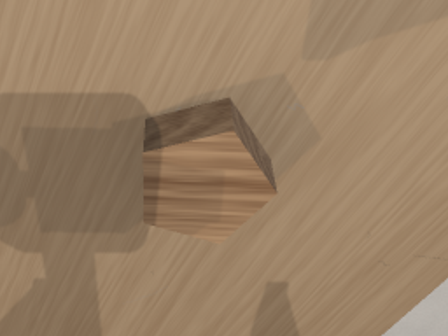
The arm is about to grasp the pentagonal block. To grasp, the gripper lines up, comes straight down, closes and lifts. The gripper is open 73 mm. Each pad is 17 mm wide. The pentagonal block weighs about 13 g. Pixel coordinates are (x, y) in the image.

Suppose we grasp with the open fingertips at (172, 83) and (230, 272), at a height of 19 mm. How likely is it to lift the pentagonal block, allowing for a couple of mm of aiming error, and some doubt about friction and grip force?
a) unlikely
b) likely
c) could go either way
c
